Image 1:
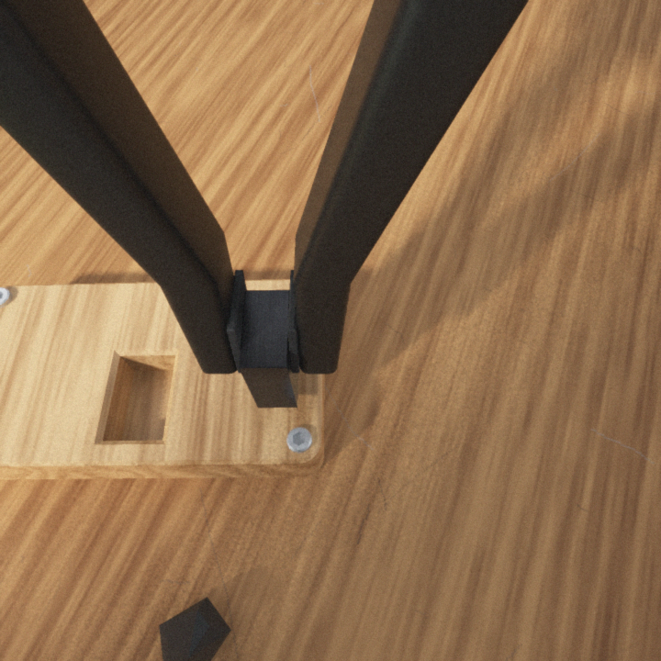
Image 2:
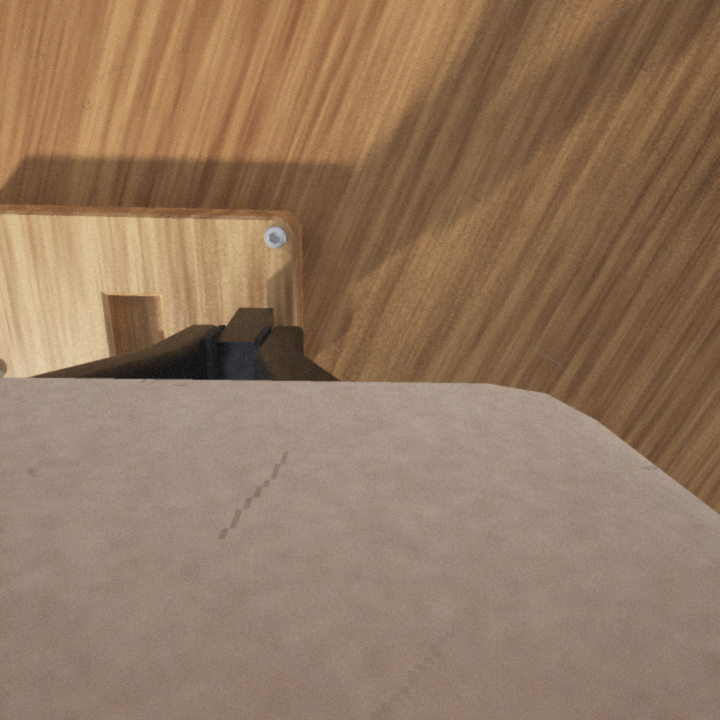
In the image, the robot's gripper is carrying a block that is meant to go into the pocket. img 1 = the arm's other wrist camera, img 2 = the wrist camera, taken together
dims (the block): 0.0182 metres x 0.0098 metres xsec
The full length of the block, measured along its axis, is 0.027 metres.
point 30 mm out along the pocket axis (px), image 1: (88, 346)
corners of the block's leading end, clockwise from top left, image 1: (262, 341), (299, 341), (297, 407), (258, 408)
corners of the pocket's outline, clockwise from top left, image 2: (105, 296), (158, 297), (166, 372), (116, 371)
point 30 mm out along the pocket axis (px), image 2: (90, 372)
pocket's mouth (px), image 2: (136, 335)
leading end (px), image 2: (257, 337)
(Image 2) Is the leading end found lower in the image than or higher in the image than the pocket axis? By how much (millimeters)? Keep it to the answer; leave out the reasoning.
higher, 1.9 mm
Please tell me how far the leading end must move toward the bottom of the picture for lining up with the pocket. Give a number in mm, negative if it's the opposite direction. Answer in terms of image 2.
1.9
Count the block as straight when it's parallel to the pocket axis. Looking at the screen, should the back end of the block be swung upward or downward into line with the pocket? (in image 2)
upward
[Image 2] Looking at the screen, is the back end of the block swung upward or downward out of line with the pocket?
downward
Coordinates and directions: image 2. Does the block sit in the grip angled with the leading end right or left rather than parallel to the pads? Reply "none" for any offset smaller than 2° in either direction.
none
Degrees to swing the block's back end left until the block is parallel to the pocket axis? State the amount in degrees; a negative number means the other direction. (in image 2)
1
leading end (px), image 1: (279, 373)
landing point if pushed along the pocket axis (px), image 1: (282, 383)
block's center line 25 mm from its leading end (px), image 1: (266, 331)
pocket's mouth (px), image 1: (138, 394)
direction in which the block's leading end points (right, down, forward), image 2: [0.01, -0.37, 0.93]
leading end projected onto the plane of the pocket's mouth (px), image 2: (262, 330)
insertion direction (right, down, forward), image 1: [0.04, 0.47, 0.88]
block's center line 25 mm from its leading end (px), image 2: (240, 372)
